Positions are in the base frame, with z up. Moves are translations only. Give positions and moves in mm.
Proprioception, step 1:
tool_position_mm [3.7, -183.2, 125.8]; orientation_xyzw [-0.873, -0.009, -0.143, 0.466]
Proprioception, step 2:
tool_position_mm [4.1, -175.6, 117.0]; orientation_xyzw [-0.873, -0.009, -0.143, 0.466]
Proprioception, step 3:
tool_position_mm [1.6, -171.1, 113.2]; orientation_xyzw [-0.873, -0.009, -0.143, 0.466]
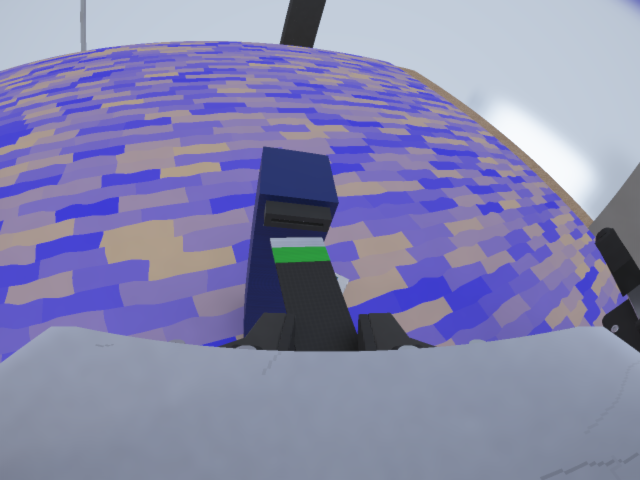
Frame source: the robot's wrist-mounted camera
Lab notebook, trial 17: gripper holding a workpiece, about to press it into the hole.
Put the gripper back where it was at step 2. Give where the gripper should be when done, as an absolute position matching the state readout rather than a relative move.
[4.1, -175.6, 117.0]
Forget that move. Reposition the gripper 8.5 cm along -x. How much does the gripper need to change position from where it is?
[-85.0, 0.0, 0.0]
